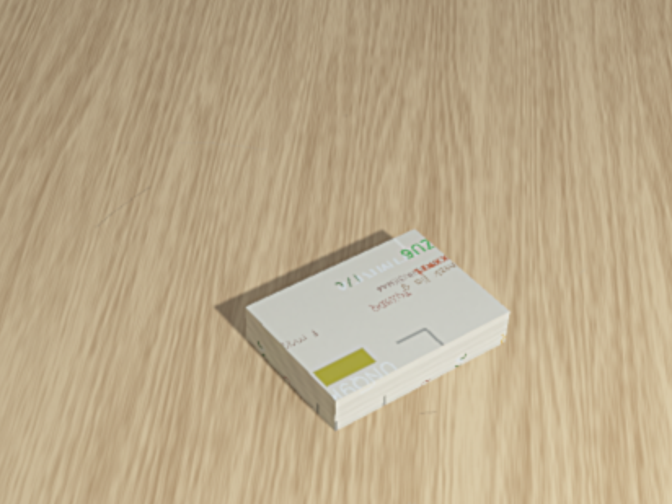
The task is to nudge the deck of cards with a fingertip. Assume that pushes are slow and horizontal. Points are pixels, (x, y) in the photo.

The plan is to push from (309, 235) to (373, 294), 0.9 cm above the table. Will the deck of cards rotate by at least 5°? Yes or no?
Yes
